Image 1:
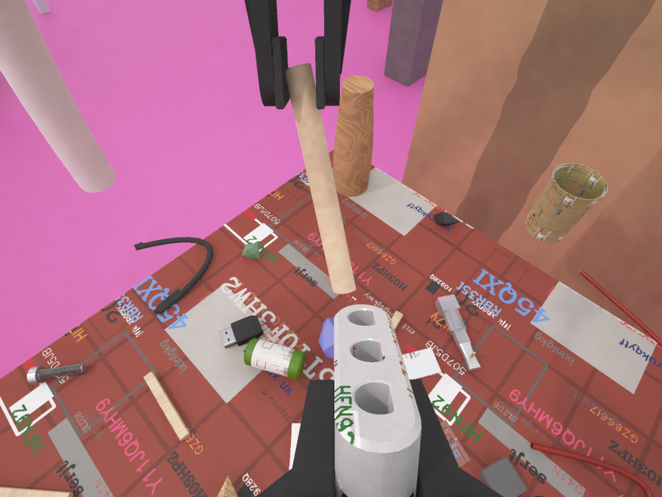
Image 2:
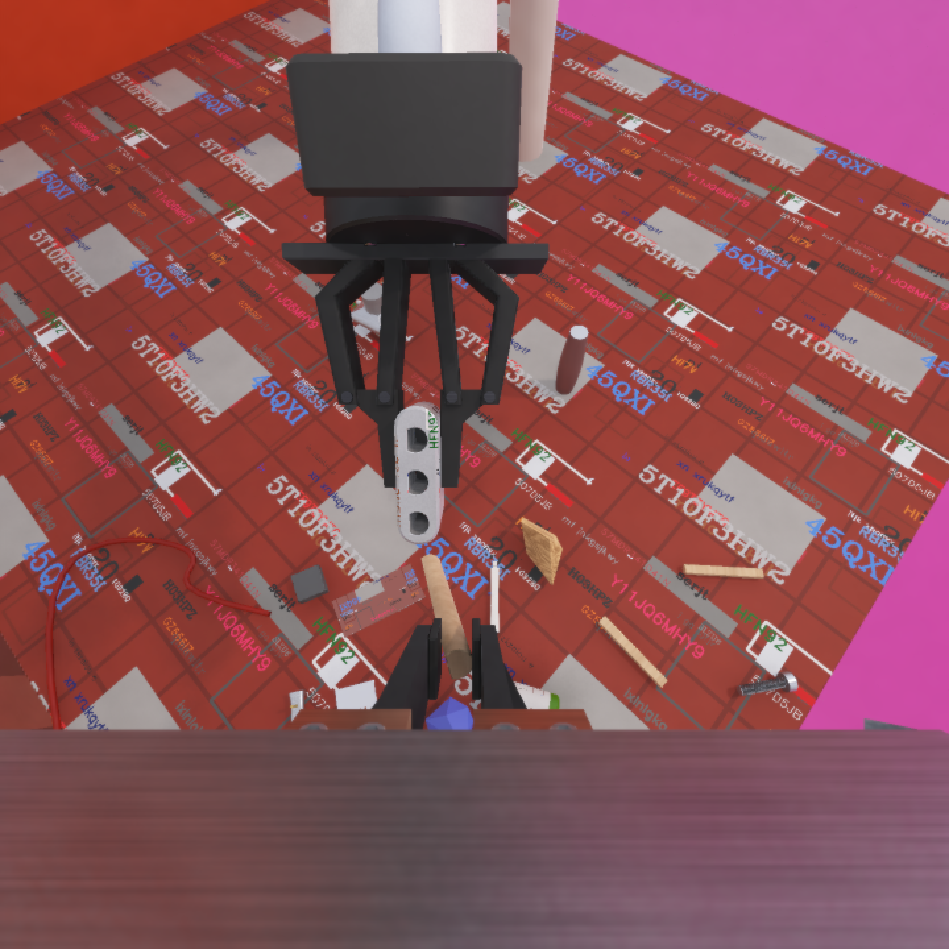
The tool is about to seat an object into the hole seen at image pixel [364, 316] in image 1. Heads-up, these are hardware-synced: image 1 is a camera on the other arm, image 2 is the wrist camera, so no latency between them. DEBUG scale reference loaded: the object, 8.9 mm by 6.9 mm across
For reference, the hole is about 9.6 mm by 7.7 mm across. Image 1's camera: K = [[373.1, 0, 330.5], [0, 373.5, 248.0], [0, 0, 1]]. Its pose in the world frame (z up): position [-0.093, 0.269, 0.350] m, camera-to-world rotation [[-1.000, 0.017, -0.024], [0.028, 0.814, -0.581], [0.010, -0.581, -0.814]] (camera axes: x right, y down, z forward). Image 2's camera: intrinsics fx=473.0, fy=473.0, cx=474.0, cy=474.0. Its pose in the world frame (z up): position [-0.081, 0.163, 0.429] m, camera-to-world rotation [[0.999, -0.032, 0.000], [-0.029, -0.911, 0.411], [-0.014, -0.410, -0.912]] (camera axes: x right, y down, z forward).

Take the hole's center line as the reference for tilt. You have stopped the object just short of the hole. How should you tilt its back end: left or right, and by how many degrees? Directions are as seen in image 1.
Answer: Right, 11°
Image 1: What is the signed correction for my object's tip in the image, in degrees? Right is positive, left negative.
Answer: -11°
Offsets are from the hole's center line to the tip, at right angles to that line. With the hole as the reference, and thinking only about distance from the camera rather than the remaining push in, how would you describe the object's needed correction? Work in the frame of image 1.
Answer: Closer to the camera
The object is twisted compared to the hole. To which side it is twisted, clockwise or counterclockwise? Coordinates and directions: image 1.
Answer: Counterclockwise
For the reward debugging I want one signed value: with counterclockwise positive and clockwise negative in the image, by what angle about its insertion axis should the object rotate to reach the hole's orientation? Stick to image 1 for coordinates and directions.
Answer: -14°
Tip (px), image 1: [345, 288]
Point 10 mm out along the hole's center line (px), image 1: [365, 285]
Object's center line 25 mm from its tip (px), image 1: [330, 216]
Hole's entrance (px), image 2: [416, 523]
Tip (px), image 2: [429, 564]
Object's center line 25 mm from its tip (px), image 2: [437, 592]
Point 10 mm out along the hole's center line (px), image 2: [413, 532]
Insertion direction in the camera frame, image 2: [-0.01, -0.20, 0.98]
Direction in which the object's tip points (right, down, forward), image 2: [-0.20, -0.21, 0.96]
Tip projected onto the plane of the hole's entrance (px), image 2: [429, 563]
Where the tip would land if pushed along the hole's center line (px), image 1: [345, 292]
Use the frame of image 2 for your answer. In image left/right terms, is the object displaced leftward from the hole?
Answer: No
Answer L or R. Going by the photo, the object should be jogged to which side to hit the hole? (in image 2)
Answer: L
